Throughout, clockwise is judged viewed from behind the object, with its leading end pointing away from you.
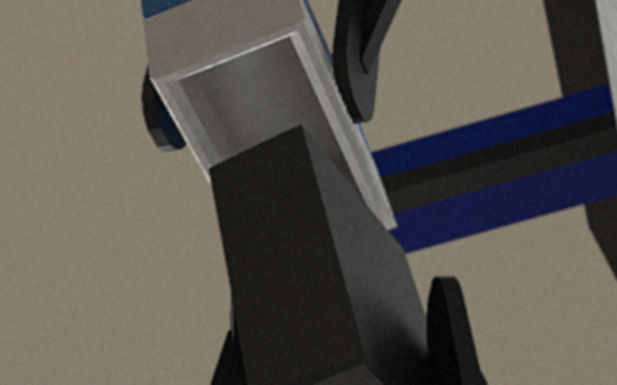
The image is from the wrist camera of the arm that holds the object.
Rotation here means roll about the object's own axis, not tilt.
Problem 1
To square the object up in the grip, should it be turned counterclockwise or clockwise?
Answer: clockwise
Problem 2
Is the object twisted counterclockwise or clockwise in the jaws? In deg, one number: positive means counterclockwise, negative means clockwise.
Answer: 31
